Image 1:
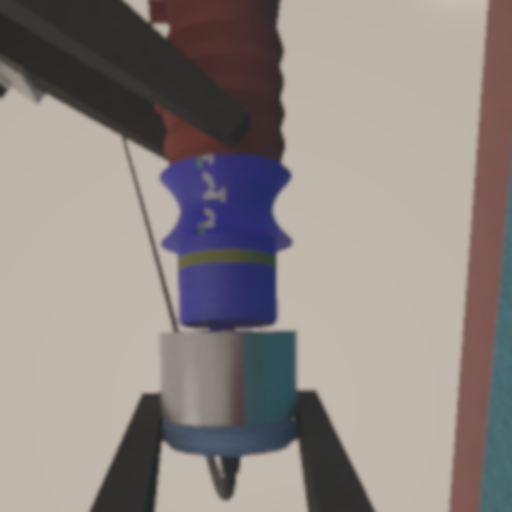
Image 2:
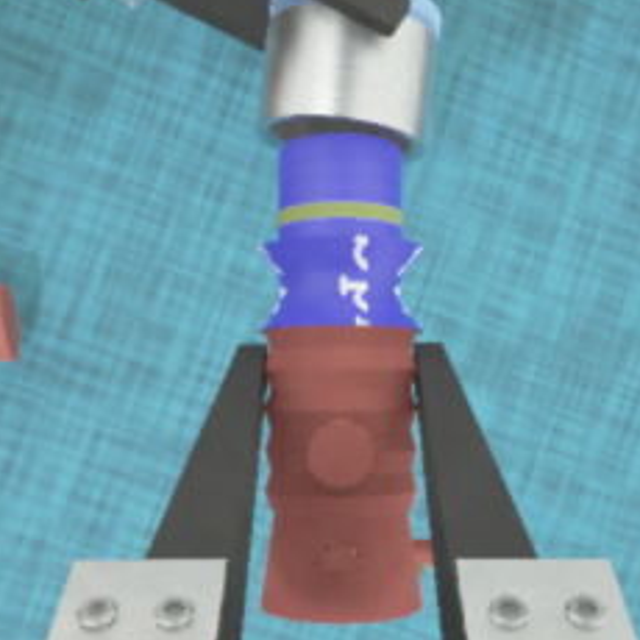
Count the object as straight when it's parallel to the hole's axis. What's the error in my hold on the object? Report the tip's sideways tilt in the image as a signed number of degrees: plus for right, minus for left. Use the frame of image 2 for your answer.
-7°

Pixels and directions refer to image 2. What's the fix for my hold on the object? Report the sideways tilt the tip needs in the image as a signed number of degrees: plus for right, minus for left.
7°

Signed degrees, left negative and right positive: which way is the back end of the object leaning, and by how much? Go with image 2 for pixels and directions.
+7°
